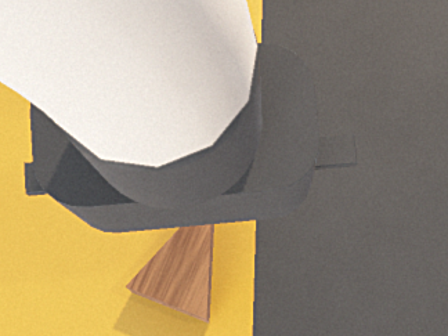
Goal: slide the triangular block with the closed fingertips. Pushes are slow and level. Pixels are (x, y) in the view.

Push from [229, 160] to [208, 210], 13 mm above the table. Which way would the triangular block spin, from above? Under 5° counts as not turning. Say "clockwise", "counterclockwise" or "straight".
straight
